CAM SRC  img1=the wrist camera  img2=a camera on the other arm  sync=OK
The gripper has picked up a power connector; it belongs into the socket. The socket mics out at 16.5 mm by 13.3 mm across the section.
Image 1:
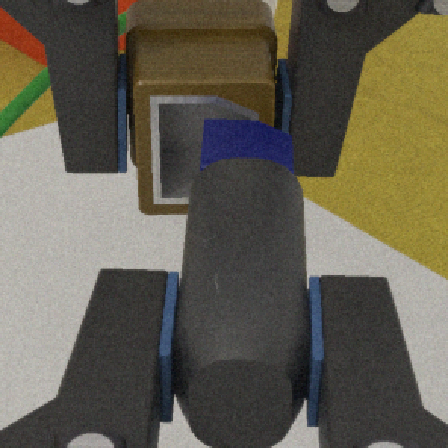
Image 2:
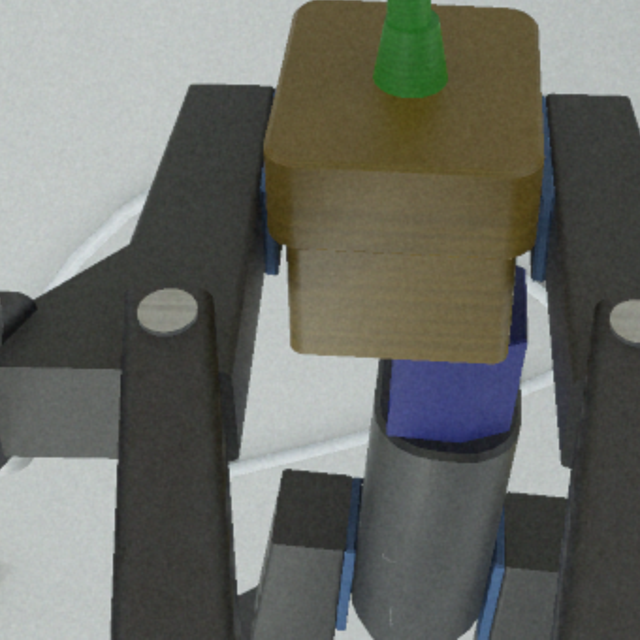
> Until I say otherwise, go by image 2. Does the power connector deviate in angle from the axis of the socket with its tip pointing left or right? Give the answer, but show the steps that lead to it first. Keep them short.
Tip at (465, 295)
50 mm back along its center line: (413, 598)
If it were straight, that would be at (445, 592)
The difference has a component of 32.6 px left
At about 8.11 px/mm, that's 32.6 / 8.11 = 4.0 mm
Its back end leans asin(4.0 / 50) = 5° that way, so its tip points right
Answer: right
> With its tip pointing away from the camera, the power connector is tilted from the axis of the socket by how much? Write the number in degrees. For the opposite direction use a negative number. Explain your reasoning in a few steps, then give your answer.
Tip at (465, 295)
50 mm back along its center line: (413, 598)
If it were straight, that would be at (445, 592)
The difference has a component of 8.3 px towards the camera
At about 6.96 px/mm, that's 8.3 / 6.96 = 1.2 mm
Its back end leans asin(1.2 / 50) = 1° that way, so its tip points away from the camera
Answer: 1
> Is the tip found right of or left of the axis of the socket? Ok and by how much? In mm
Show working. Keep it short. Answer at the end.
Tip at (465, 295), socket at (404, 277)
Gap along the axis ≈ 2.8 mm
Pushed straight in, it lands at (467, 274)
Its miss has a component of 62.1 px right
Scale that way ≈ 10.01 px/mm
Offset = 62.1 / 10.01 = 6.2 mm
Answer: right, 6.2 mm
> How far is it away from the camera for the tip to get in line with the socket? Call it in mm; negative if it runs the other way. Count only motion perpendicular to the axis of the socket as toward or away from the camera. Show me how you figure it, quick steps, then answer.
Image 2: tip at (465, 295), socket at (404, 277)
Image 1: tip at (247, 166), socket at (204, 151)
Let g be the gap along the axis, d the offset away from image 2's camera, and s the offset to the right in image 2
s ≈ 6.2 mm
In image 2 it looks 1.7 mm out along the axis: 0.74 g - 0.67 d + 0.02 s = 1.7
In image 1 it looks 2.5 mm out along the axis: 0.54 g + 0.84 d + 0.05 s = 2.5
Solving: g = 2.8 mm, d = 0.8 mm
Answer: -0.8
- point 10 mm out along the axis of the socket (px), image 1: (207, 189)
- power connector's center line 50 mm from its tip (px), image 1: (240, 401)
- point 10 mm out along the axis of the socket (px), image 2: (402, 348)
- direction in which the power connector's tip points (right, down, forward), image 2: [0.12, -0.80, -0.59]
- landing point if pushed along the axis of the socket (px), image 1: (246, 155)
